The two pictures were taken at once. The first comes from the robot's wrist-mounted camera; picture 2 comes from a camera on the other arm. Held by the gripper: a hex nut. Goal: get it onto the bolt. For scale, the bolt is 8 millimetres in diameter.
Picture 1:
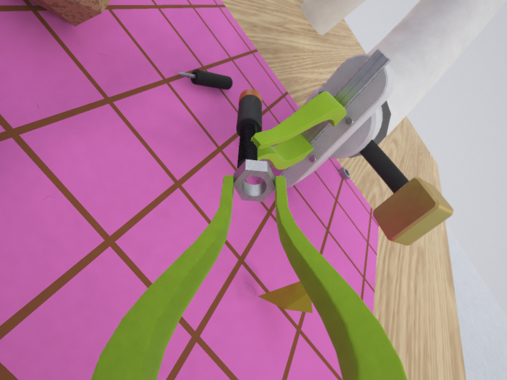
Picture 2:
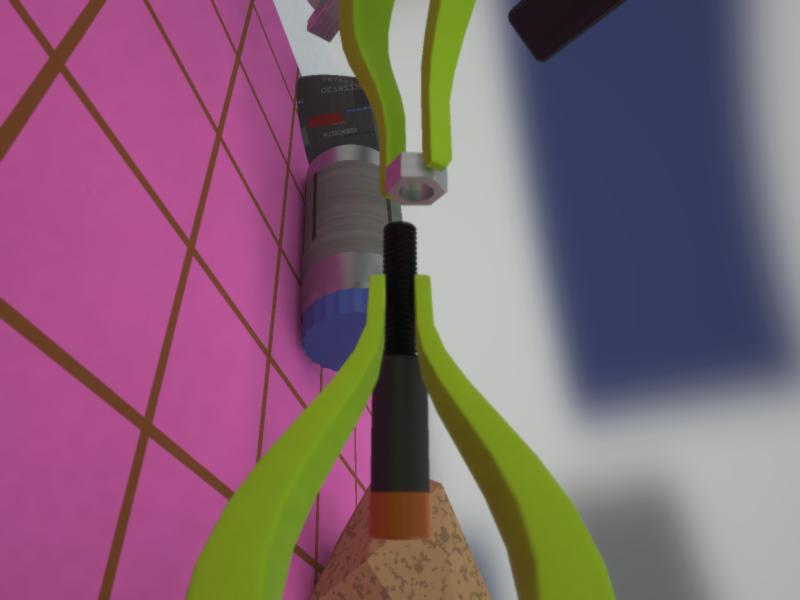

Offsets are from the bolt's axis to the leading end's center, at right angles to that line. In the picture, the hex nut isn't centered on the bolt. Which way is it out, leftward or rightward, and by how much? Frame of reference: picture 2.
Rightward, 4 mm
